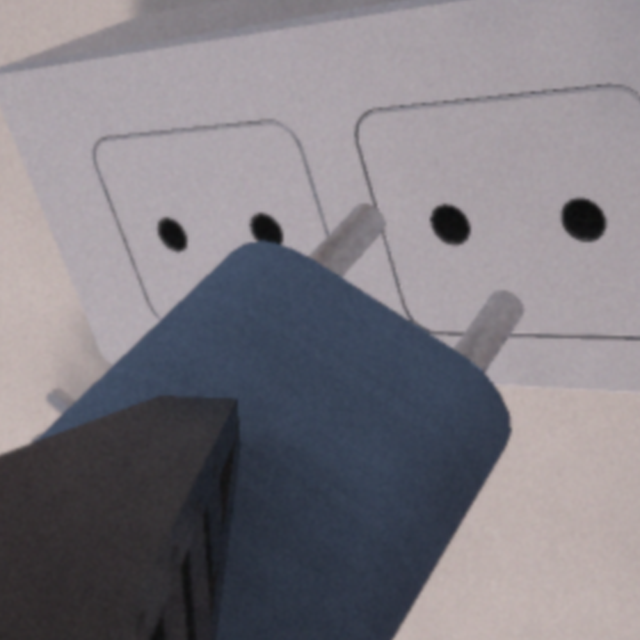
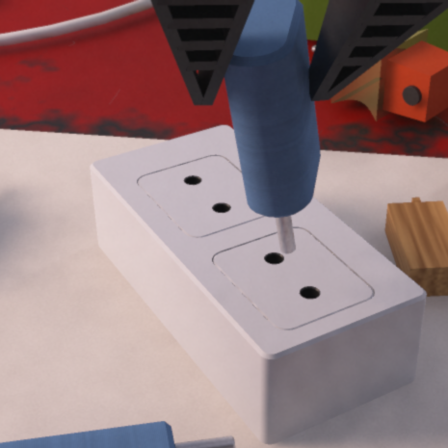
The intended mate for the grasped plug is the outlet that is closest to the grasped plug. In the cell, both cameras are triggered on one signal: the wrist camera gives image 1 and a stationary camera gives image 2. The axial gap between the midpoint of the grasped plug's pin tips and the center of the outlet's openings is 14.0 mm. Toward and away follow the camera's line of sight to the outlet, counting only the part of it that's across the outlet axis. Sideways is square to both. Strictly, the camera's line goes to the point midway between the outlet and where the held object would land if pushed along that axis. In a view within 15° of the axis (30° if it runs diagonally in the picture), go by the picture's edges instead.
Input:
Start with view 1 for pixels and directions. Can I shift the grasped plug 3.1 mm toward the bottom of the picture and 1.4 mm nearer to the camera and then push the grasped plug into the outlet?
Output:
Not yet. Tilt the grasped plug's back end 6° toward the top of the picture and 7° nearer to the camera, pivoting on its tip. Roll it 40° anticlockwise, as seen from its back end. Then make that move, and guide it straight in.
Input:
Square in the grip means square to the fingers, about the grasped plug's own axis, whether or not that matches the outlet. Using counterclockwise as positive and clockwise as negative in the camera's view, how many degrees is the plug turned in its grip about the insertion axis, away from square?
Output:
-26°
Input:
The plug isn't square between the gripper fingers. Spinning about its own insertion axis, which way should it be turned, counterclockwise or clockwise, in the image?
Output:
counterclockwise
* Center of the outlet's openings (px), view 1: x=514, y=222
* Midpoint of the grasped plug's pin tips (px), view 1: x=439, y=259
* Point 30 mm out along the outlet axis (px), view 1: x=394, y=340
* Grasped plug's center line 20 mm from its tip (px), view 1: x=352, y=369
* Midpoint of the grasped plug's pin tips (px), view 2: x=292, y=228
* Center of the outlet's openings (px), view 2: x=291, y=275
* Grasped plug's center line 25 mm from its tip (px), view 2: x=281, y=154
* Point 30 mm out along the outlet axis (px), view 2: x=294, y=186
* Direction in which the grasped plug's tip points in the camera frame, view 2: [0.14, 0.75, 0.65]
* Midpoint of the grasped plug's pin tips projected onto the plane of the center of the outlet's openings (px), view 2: x=291, y=268
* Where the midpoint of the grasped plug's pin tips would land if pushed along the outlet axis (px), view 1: x=491, y=211
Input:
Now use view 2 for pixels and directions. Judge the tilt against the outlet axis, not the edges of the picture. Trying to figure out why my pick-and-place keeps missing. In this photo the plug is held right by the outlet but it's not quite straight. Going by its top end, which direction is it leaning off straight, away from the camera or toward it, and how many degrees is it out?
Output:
Toward the camera, 4°
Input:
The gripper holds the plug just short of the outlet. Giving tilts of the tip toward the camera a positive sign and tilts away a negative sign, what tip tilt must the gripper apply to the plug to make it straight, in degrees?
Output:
+4°
